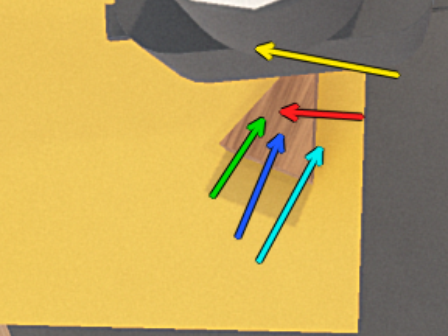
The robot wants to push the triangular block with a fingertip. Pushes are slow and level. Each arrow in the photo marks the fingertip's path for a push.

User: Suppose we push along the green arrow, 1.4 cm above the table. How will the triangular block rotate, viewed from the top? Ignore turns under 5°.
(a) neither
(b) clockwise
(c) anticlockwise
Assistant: b

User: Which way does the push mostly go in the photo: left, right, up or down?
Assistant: up

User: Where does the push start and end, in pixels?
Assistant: From (212, 195) to (262, 120)
